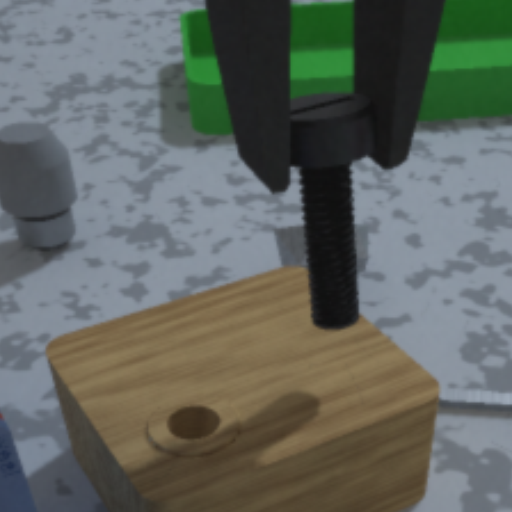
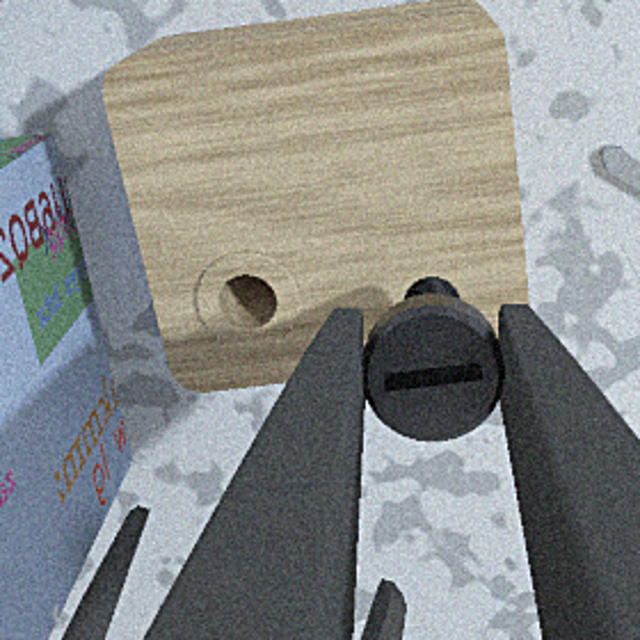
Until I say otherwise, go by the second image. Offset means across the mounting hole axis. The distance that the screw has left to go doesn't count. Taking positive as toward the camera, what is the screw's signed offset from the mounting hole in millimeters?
+9.9 mm
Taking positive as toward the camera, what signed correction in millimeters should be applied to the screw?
-9.9 mm
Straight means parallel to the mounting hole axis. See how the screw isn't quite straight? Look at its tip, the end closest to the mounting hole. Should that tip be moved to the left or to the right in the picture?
Left
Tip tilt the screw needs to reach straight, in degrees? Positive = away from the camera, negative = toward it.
-8°
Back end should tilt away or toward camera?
away
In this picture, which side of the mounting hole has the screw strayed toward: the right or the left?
It has strayed toward the right.
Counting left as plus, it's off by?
-31.8 mm
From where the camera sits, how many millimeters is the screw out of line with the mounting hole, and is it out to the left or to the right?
31.8 mm, to the right
